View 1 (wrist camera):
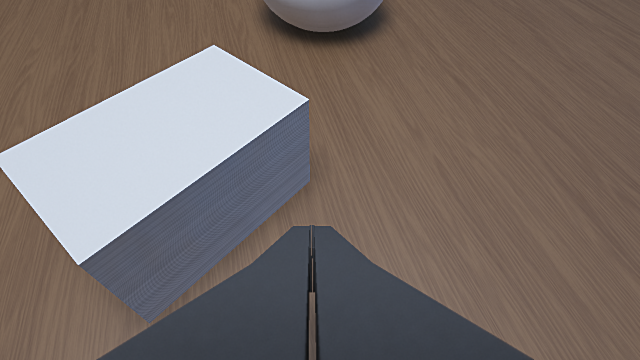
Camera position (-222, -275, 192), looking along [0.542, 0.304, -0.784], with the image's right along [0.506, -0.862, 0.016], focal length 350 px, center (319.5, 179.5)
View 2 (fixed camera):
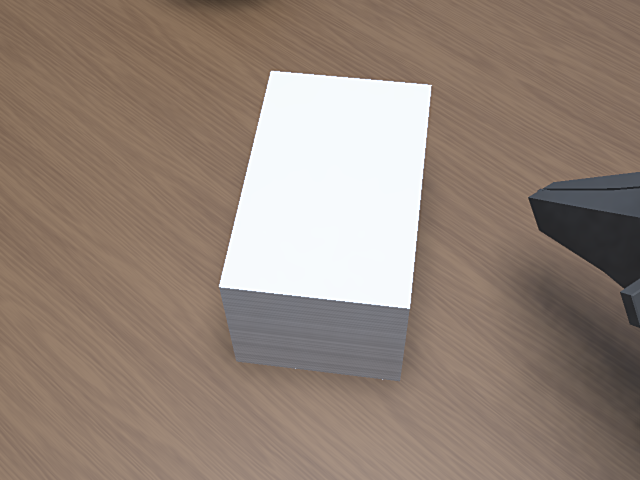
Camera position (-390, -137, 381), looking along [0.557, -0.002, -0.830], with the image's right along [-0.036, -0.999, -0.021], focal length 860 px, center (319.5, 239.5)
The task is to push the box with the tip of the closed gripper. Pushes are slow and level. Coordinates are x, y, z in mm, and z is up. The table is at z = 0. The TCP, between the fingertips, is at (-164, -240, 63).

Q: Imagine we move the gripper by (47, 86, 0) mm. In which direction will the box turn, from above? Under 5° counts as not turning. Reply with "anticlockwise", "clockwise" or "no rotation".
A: anticlockwise

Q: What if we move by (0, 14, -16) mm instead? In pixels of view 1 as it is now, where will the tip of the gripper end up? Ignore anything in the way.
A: (286, 246)

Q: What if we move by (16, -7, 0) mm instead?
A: (344, 223)

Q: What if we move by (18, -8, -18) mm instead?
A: (347, 241)
